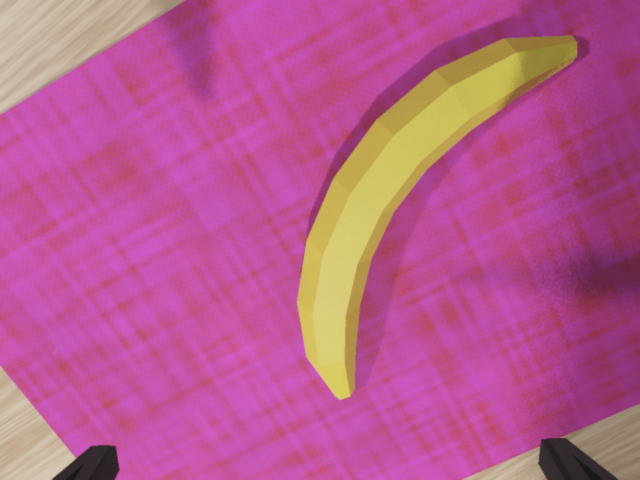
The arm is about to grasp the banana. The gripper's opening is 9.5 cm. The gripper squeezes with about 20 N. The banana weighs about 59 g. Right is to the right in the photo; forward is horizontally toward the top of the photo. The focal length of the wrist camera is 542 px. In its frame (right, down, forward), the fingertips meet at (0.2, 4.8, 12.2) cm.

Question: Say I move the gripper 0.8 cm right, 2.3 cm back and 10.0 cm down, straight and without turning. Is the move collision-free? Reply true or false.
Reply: true
